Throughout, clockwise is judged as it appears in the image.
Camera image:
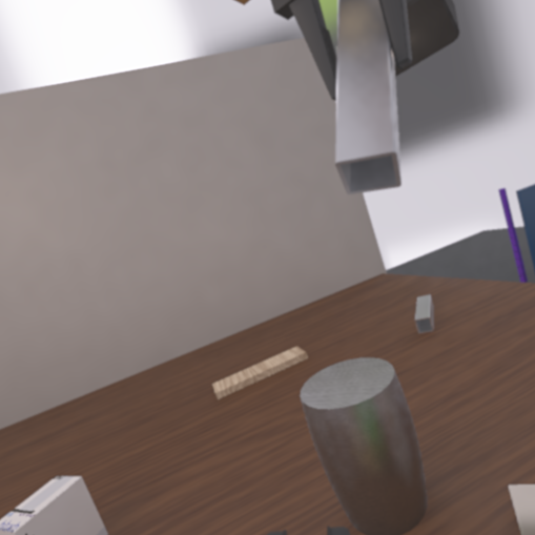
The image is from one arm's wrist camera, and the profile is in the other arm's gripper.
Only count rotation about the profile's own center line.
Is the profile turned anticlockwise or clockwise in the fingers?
Clockwise
